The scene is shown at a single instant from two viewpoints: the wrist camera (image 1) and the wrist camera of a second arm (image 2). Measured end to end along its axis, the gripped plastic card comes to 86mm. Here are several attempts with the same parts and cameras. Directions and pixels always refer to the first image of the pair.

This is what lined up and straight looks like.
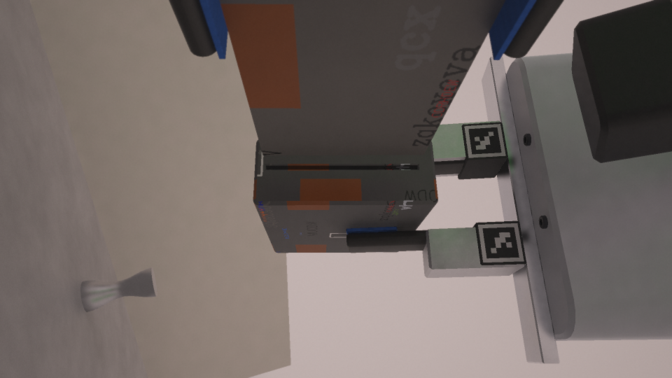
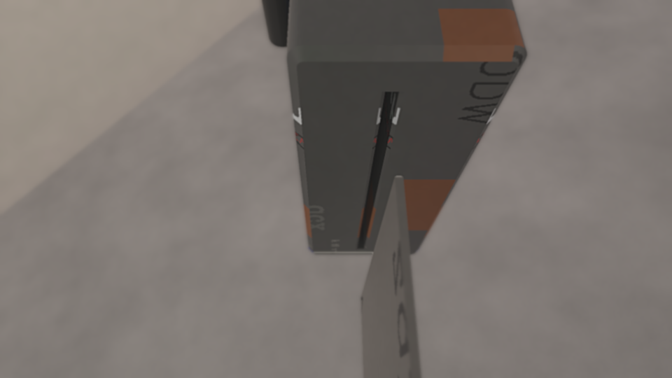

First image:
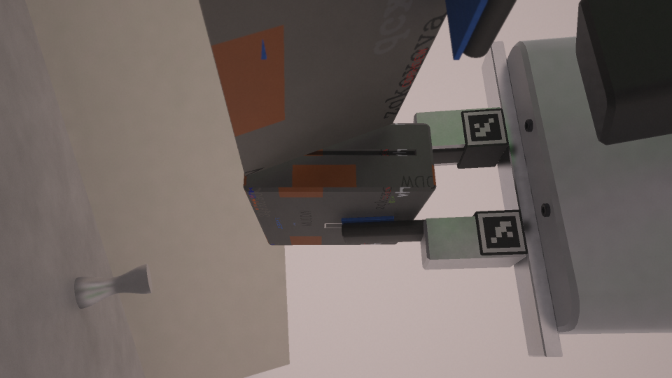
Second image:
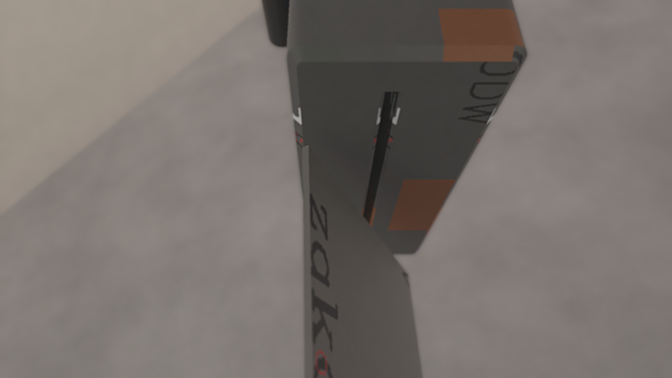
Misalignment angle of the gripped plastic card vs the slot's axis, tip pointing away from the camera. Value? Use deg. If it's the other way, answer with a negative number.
2
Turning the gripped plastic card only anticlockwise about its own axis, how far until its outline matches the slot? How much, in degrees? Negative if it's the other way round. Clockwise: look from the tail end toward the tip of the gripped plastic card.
-23

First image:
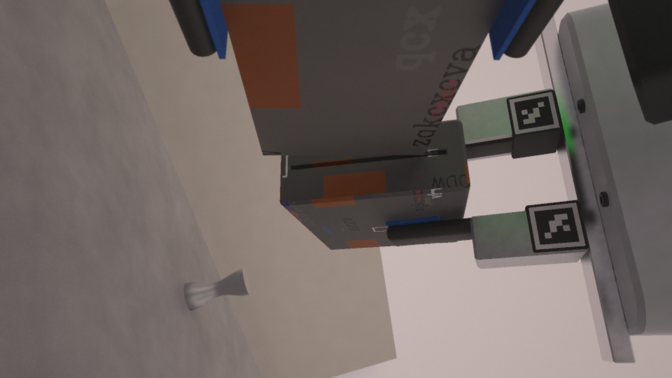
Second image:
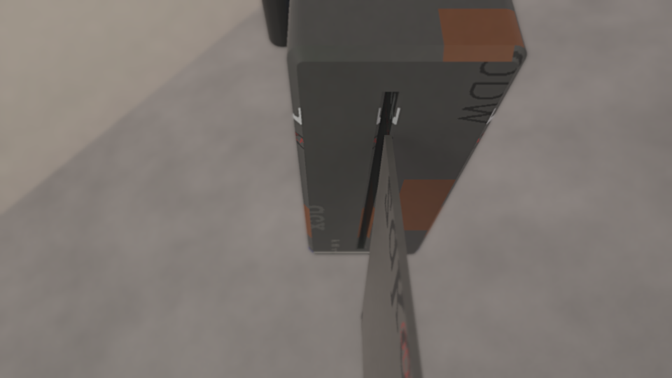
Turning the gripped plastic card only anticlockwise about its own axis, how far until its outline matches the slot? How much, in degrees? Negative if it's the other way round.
0

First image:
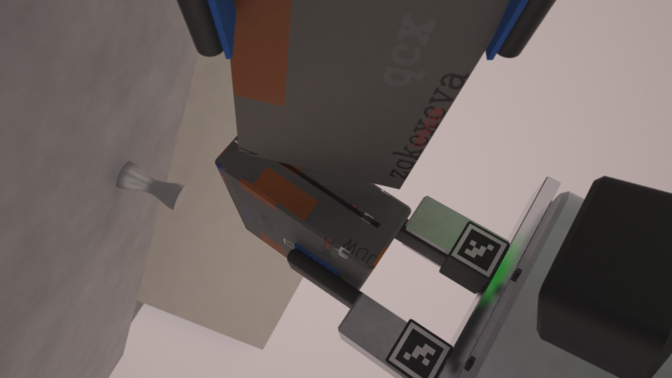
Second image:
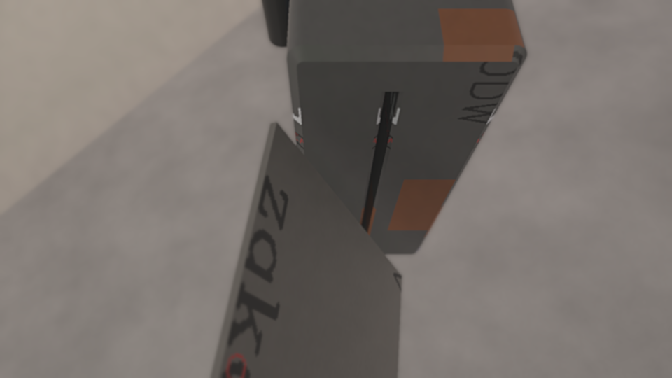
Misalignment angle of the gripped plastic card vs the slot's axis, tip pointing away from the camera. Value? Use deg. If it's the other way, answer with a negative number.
-5
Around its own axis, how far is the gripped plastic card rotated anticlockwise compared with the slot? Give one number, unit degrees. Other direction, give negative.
24

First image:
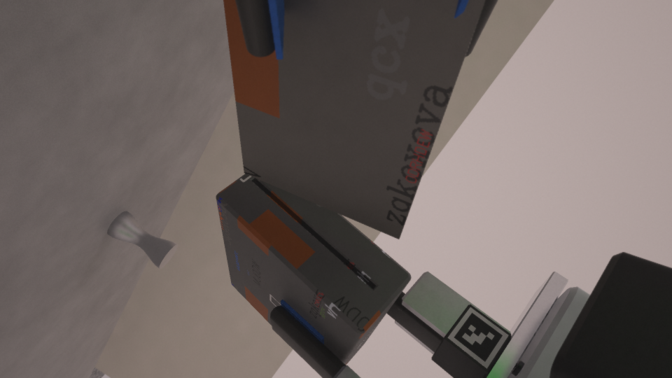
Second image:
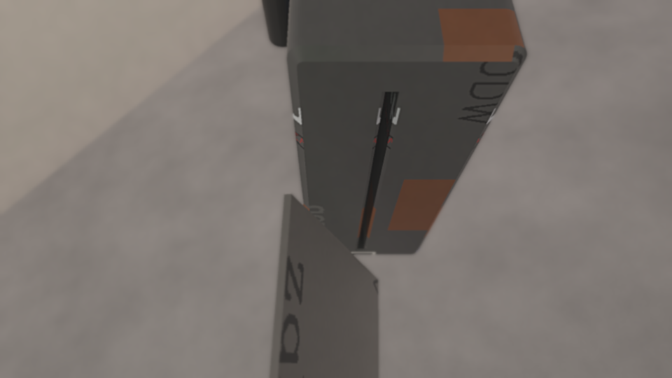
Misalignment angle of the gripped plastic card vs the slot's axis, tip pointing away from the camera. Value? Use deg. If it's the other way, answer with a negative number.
-5
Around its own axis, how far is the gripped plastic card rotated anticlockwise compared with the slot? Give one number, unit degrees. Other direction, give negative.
16

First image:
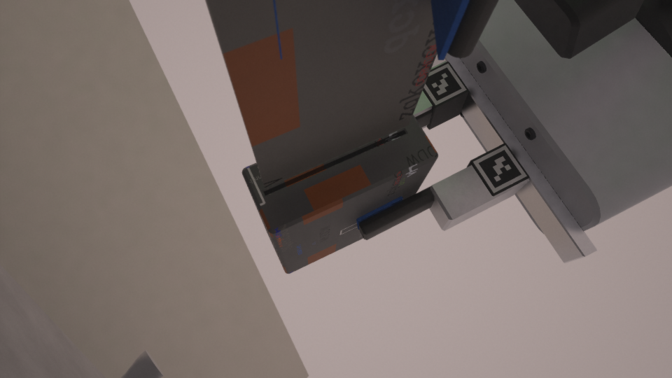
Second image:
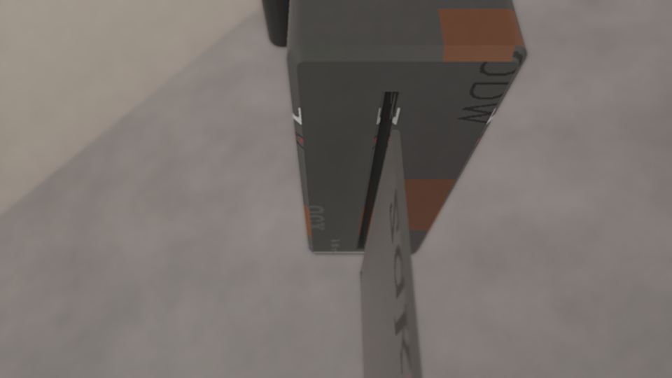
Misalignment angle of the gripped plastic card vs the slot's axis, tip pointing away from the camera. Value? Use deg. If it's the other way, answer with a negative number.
0
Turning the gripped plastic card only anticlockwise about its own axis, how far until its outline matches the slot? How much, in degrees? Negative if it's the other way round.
0
